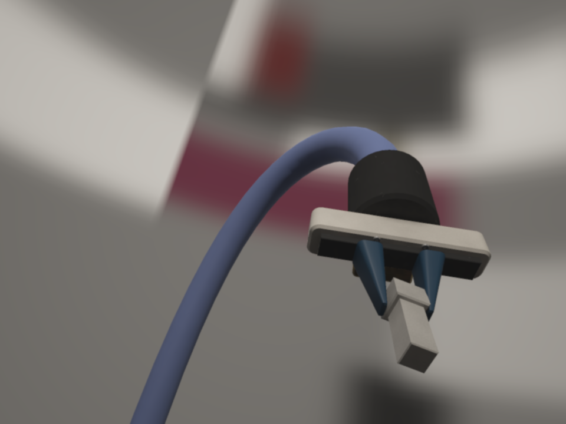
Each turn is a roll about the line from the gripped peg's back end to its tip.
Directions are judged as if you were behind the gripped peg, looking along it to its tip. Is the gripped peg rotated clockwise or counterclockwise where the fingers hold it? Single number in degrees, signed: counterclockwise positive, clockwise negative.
13
